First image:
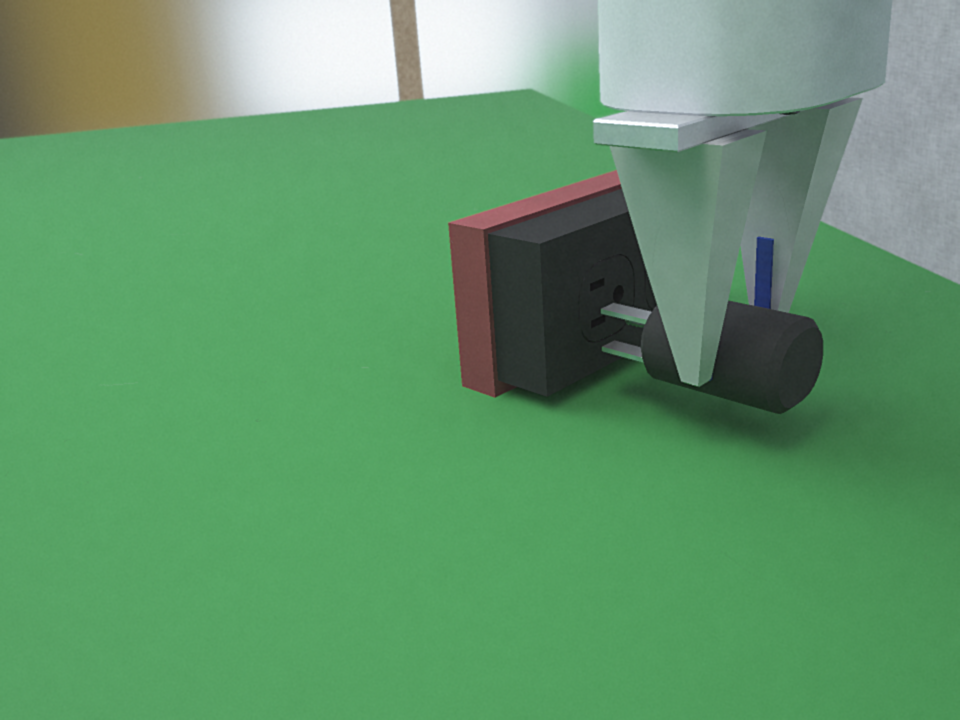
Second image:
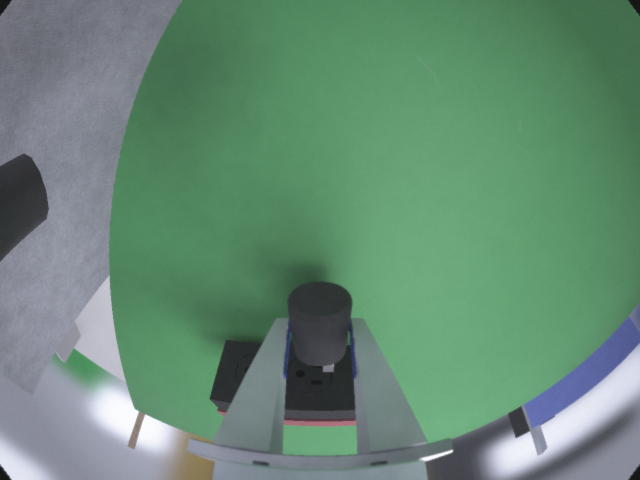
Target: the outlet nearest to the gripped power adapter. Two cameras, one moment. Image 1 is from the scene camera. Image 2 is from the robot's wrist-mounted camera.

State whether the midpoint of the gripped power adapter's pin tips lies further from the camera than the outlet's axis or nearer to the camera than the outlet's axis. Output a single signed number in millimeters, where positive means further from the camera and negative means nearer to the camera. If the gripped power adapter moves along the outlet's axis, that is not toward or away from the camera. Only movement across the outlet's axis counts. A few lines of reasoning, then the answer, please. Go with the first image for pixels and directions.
The first image: tip at (616, 322), outlet at (607, 298)
The second image: tip at (319, 362), outlet at (309, 373)
Let g be the gap along the axis, d the offset away from the first image's camera, and s the offset downward in the first image
s ≈ 6.6 mm
In the first image it looks 4.6 mm out along the axis: 0.81 g + 0.58 d - 0.01 s = 4.6
In the second image it looks 7.5 mm across the axis (right is positive): -0.86 d + 0.51 s = 7.5
Solving: g = 9.2 mm, d = -4.8 mm
Answer: -4.8

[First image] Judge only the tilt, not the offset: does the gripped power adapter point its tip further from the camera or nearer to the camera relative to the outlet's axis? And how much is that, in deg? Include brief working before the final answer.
If it were straight, the gripped power adapter would be seen about 55° from end-on
It's seen about 55° from end-on
Its back end leans 55 - 55 = 0°
Answer: 0°

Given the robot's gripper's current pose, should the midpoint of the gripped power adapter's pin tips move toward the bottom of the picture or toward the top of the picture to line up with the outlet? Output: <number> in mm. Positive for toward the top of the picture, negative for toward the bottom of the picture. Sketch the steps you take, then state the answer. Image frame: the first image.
Tip at (616, 322), outlet at (607, 298)
Gap along the axis ≈ 9.2 mm
Pushed straight in, it lands at (594, 316)
Its miss has a component of 20.4 px toward the bottom of the picture
Scale that way ≈ 3.07 px/mm
Offset = 20.4 / 3.07 = 6.6 mm
Answer: 6.6
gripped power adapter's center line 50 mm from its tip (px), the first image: (758, 356)
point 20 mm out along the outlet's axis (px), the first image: (658, 310)
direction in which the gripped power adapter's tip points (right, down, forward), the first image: [-0.71, -0.23, 0.67]
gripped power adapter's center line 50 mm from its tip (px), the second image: (319, 315)
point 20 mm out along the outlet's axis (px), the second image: (308, 360)
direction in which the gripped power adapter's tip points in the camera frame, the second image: [0.00, 0.84, 0.55]
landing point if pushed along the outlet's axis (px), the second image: (319, 368)
